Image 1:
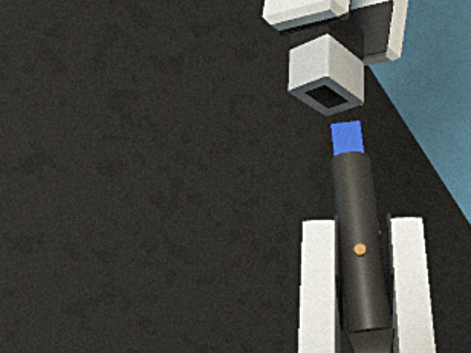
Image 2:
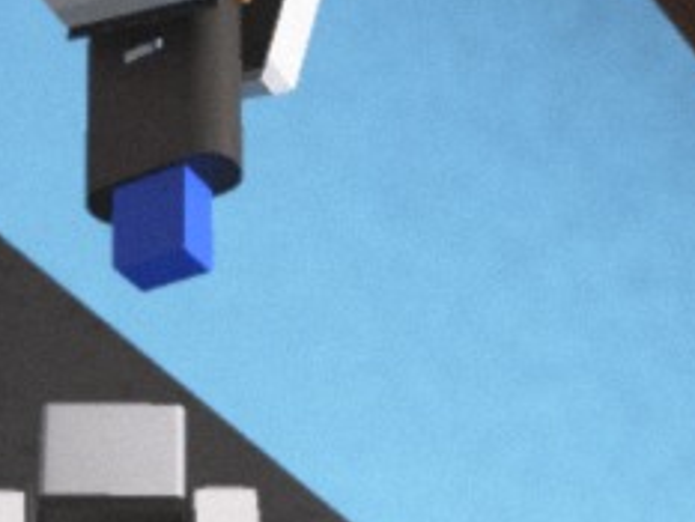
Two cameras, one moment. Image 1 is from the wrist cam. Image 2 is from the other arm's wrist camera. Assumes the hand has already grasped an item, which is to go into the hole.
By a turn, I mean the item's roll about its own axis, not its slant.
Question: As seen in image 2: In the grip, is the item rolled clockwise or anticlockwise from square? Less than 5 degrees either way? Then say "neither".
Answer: neither
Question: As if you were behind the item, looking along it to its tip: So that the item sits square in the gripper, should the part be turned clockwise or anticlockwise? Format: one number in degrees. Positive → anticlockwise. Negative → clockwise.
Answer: -2
